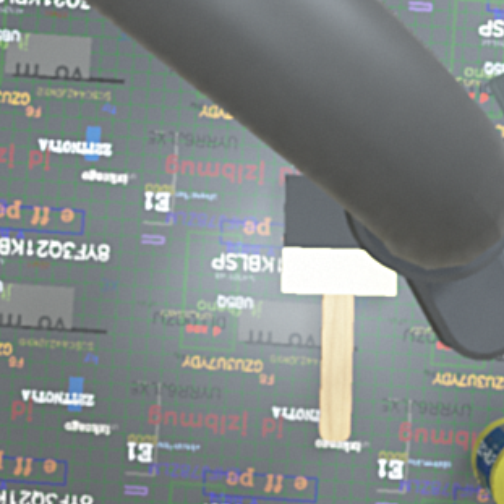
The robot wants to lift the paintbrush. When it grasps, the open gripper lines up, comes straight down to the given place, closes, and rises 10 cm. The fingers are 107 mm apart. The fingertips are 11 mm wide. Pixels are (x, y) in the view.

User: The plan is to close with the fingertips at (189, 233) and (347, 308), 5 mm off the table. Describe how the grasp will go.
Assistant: A finger hits the paintbrush on the way in.
